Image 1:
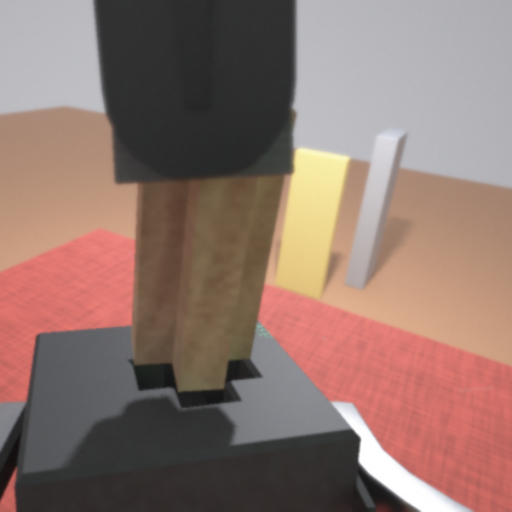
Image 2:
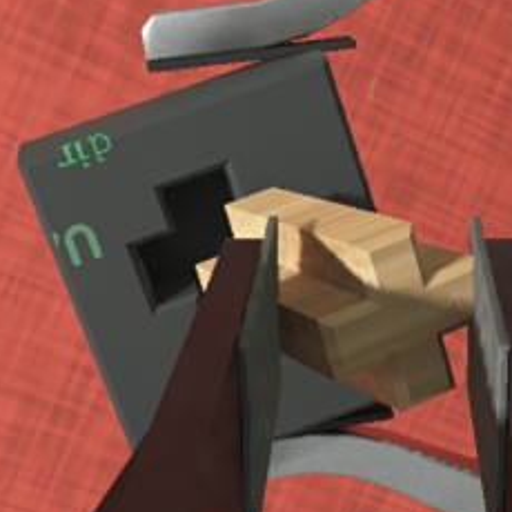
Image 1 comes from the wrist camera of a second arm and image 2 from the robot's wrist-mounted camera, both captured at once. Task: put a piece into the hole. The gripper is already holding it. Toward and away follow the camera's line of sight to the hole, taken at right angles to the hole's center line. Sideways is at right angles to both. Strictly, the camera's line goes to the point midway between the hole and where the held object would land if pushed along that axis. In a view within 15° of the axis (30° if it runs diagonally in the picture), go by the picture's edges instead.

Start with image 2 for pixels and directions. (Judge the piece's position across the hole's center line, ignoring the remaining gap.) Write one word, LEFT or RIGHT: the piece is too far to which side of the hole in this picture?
RIGHT
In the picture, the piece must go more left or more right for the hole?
More left
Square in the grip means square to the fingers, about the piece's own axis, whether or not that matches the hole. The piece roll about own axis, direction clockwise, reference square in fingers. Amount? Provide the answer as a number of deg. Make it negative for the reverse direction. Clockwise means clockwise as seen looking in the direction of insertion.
-17
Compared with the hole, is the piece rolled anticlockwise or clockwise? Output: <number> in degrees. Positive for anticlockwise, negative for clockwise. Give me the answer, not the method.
-3
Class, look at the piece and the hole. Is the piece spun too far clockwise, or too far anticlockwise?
clockwise
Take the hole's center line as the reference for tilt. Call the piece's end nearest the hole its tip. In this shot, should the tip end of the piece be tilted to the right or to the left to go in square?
It should be tilted to the right.
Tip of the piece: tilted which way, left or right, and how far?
14° to the left
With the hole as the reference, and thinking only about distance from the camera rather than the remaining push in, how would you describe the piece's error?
Further from the camera than the target
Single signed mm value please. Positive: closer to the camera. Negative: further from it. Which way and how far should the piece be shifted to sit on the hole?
3.1
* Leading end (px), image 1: (189, 351)
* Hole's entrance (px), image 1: (193, 368)
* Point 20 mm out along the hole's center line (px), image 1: (195, 275)
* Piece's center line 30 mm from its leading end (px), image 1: (205, 208)
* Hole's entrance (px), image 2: (220, 251)
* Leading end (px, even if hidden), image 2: (267, 263)
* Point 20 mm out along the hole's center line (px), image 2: (235, 285)
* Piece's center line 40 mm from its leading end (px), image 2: (381, 308)
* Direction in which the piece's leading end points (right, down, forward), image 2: [-0.42, -0.13, 0.90]
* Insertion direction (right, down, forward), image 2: [-0.21, -0.23, 0.95]
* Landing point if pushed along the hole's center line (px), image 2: (261, 252)
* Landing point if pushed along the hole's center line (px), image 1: (188, 384)
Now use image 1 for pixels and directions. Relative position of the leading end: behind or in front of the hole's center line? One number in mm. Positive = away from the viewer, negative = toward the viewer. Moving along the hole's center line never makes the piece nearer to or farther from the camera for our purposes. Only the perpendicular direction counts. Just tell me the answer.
-6.2
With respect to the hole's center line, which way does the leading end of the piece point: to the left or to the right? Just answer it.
Left
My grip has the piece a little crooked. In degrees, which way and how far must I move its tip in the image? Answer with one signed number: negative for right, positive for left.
-4°
